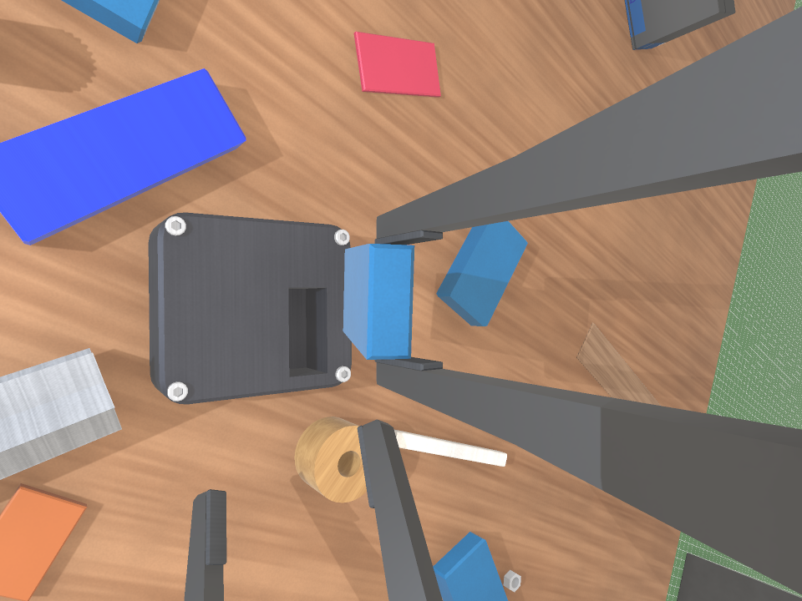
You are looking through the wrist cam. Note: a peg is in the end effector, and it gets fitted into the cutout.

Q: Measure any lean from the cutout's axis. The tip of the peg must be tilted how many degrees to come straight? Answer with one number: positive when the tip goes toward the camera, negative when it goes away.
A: +21°

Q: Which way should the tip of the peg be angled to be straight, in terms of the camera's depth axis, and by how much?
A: Toward the camera, 21°

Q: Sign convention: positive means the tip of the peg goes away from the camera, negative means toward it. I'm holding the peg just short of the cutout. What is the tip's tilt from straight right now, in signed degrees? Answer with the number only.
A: 21

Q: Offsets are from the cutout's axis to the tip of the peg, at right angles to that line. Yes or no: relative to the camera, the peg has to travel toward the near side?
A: Yes

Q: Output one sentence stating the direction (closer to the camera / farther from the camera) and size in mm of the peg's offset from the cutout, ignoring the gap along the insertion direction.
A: The peg is 11 mm farther from the camera.

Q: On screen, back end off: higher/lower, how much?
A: Lower, 5°

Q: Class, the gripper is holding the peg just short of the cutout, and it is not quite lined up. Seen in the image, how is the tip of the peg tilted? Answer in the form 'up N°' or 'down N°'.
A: up 5°

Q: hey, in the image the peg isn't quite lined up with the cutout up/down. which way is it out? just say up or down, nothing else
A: up

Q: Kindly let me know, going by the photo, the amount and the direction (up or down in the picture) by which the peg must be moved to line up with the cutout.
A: Down, 17 mm
